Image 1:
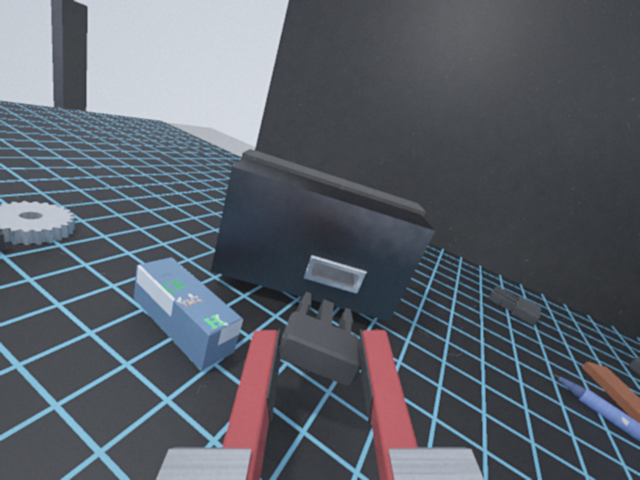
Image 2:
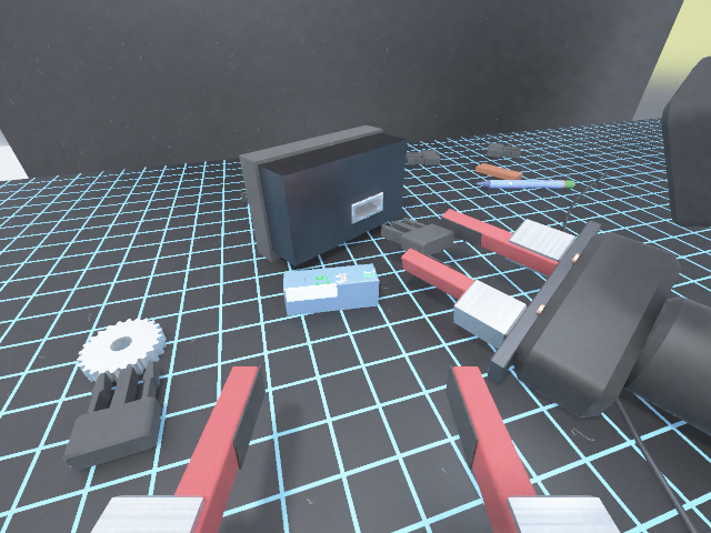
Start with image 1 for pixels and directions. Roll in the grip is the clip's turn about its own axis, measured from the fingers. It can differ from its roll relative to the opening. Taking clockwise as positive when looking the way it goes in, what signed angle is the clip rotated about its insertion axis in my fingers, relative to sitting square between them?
22°
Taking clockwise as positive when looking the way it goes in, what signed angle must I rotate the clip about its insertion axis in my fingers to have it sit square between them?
-22°
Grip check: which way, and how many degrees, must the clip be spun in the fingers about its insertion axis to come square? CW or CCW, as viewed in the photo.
CCW 22°
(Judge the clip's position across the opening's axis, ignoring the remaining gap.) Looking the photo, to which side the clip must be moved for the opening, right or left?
Right
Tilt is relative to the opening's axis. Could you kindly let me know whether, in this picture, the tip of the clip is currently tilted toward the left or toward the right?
The tip is tilted toward the right.
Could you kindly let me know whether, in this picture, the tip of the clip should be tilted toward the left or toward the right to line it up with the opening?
The tip should be tilted toward the left.
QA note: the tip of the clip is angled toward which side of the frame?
Right
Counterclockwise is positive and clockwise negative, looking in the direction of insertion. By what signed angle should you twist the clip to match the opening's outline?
+4°
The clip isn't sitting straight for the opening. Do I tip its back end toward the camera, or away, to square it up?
Away
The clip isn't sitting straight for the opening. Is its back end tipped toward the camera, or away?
Toward
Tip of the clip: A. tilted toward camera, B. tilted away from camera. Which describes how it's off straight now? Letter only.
B
